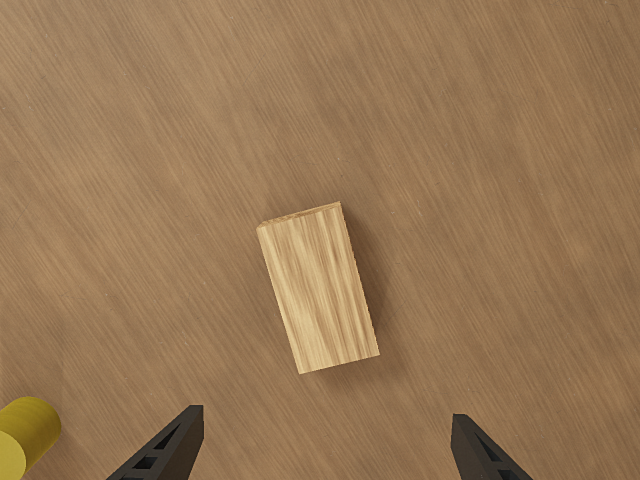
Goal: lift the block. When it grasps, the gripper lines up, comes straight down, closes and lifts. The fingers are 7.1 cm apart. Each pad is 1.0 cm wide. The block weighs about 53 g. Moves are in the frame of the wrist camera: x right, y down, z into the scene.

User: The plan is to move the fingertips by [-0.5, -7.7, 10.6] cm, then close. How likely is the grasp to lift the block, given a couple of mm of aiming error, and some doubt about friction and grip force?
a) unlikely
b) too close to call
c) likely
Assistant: a

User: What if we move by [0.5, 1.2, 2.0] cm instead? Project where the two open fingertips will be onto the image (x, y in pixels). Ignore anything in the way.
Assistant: [232, 436] and [449, 444]

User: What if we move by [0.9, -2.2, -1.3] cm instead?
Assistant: [224, 358] and [500, 366]

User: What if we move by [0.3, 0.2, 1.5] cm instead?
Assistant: [224, 408] and [447, 416]

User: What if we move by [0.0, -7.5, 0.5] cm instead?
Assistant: [207, 163] and [447, 168]
